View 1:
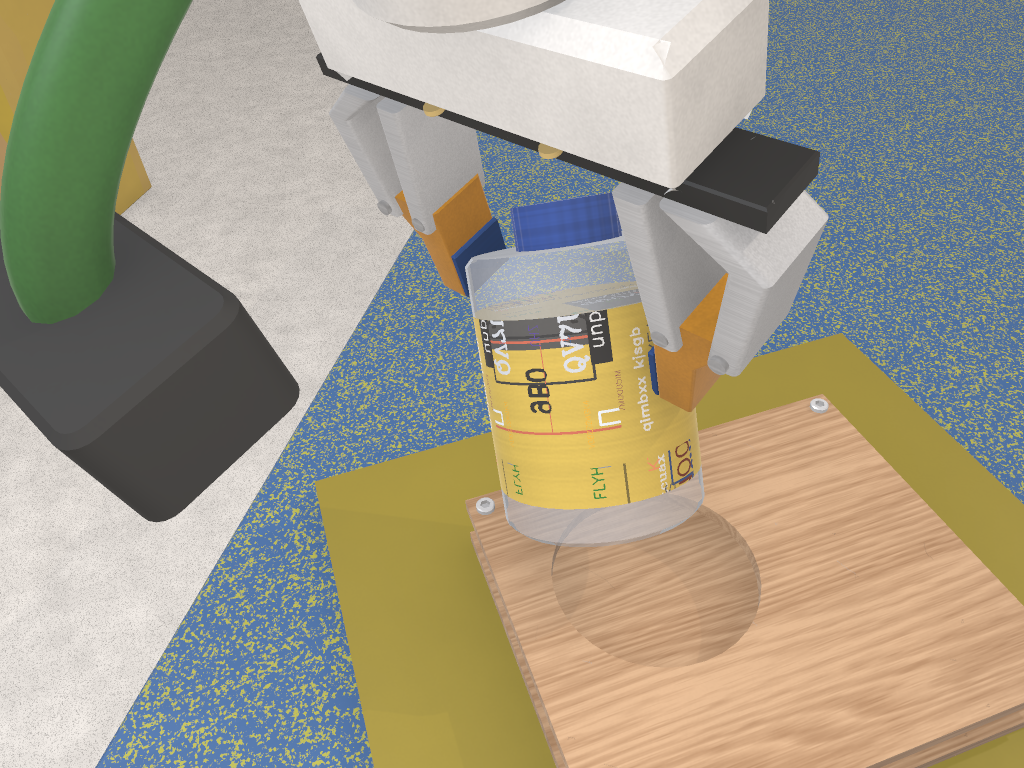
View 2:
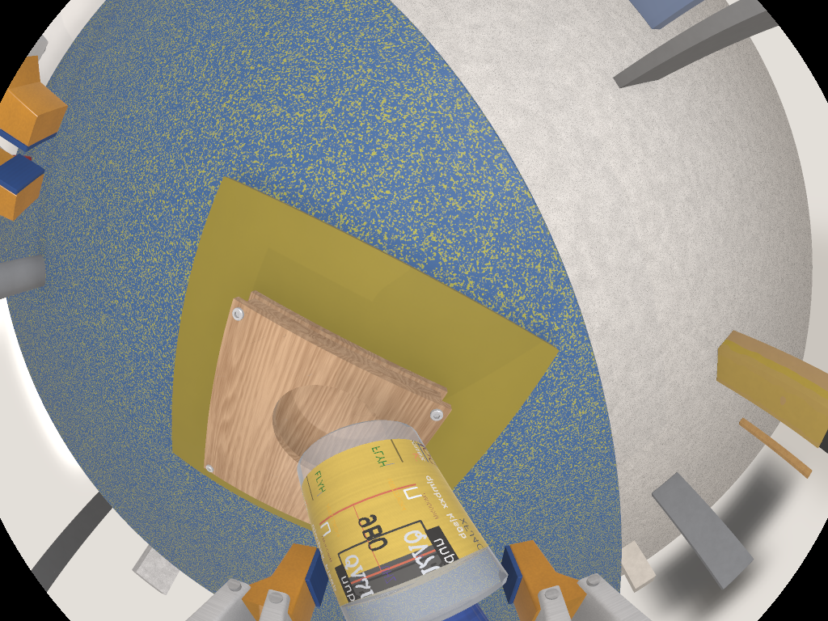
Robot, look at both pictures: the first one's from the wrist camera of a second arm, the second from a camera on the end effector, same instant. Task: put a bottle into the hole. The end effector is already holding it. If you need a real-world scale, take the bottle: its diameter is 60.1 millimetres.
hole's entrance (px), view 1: x=654, y=571
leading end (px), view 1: x=604, y=506
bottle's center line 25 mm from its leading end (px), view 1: x=593, y=428
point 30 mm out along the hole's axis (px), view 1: x=661, y=509
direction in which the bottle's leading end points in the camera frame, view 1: [0.15, 0.96, 0.22]
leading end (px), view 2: x=359, y=458
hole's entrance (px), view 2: x=326, y=436
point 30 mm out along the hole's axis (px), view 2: x=311, y=476
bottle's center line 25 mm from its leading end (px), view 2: x=378, y=503
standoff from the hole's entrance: 15 mm
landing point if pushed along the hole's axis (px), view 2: x=363, y=438
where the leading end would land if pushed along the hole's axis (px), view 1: x=602, y=537
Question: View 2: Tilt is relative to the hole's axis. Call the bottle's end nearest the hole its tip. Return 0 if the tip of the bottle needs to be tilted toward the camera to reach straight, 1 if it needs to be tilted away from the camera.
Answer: 1
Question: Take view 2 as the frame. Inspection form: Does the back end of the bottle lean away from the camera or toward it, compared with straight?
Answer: The back end leans 9° away from the camera.
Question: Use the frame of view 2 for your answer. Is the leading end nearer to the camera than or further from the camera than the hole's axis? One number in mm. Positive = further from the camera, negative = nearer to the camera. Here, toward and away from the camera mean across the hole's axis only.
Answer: -7
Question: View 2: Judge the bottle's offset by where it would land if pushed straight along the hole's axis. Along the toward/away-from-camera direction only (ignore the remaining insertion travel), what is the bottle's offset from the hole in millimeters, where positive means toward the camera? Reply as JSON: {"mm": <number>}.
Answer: {"mm": 7}
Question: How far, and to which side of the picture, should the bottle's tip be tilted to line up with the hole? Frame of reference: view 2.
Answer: 29° to the right
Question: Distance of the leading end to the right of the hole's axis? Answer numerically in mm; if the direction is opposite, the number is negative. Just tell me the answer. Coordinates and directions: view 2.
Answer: 18
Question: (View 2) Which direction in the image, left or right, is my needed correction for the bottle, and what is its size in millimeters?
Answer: Left, 18 mm
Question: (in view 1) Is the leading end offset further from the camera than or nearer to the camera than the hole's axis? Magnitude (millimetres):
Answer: 11 mm further
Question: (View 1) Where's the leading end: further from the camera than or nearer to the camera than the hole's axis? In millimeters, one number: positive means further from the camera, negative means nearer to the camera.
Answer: 11
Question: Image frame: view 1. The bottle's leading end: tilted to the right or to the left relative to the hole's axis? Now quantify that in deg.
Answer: 11° right
